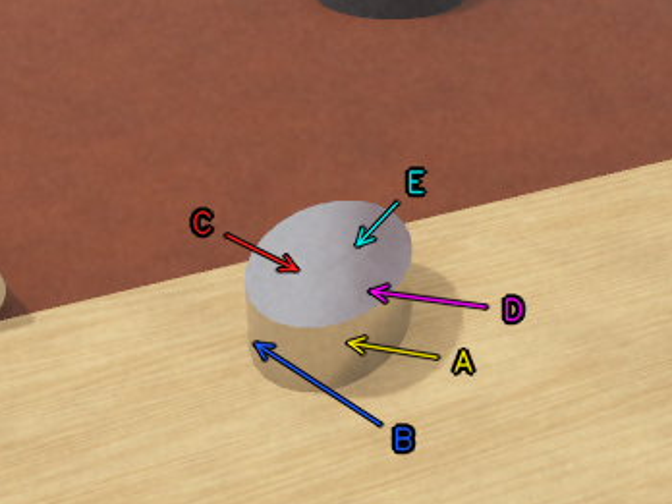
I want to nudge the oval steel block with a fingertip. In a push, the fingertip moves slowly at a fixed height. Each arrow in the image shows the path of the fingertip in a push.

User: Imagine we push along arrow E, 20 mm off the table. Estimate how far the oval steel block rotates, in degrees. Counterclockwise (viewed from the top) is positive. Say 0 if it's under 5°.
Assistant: 0
